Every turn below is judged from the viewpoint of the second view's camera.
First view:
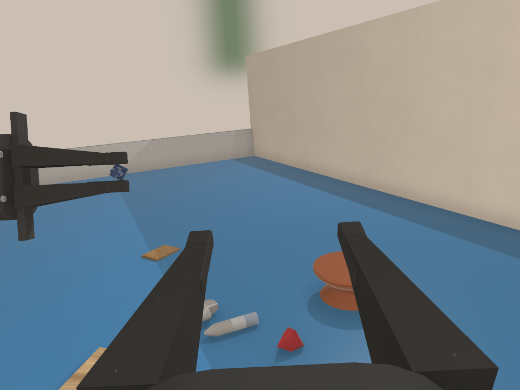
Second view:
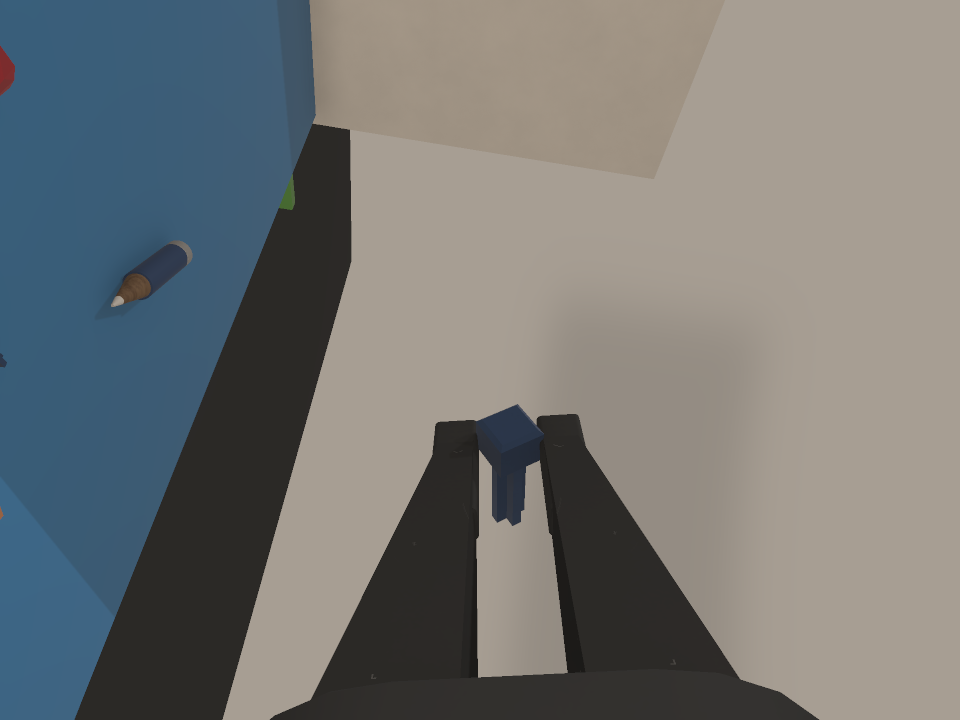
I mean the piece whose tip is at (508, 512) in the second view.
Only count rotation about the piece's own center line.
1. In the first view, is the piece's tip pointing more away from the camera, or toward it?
Toward

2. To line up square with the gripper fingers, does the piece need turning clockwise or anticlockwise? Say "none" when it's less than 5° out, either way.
Clockwise

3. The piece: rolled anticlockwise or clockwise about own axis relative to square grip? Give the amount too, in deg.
Anticlockwise, 29°
